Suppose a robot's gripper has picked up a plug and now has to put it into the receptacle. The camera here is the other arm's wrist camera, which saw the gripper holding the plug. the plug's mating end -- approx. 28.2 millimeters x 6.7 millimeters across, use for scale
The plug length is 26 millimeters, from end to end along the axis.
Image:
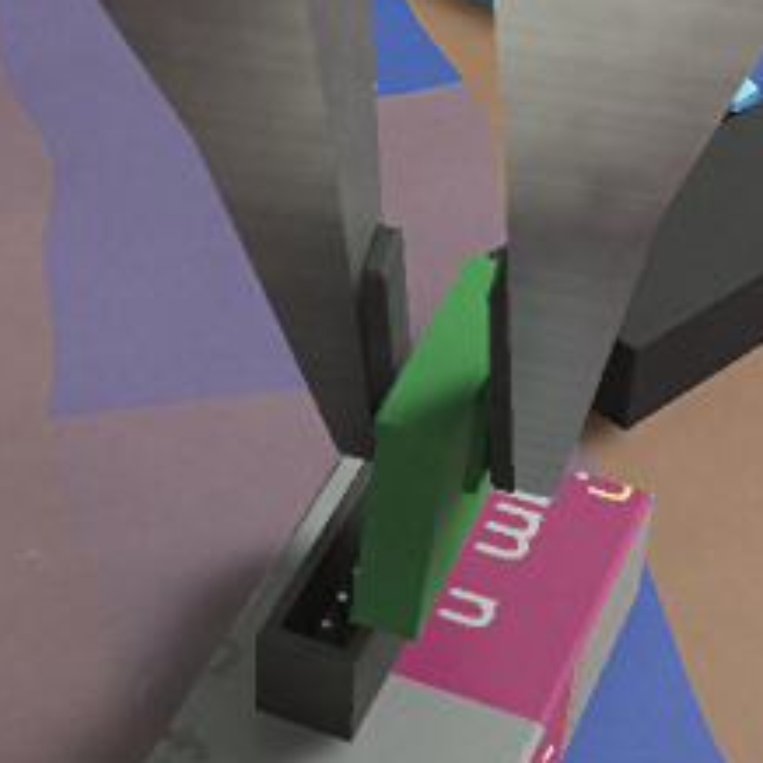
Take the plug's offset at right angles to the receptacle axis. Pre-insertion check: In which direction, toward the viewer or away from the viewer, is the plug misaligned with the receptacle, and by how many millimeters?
Toward the viewer, 2.4 mm
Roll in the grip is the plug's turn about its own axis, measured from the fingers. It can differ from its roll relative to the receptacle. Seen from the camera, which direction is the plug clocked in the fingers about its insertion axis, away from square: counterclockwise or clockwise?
clockwise
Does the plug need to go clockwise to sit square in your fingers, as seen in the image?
No
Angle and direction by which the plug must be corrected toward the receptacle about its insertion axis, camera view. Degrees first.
3° clockwise
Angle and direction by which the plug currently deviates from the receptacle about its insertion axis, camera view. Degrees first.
3° counterclockwise
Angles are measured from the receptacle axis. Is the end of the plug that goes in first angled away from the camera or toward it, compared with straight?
toward
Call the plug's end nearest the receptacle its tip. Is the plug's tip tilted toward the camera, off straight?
Yes.
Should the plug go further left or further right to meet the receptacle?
left
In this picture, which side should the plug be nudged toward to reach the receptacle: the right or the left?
It should be nudged toward the left.
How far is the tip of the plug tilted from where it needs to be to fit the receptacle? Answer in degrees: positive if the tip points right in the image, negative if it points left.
-4°
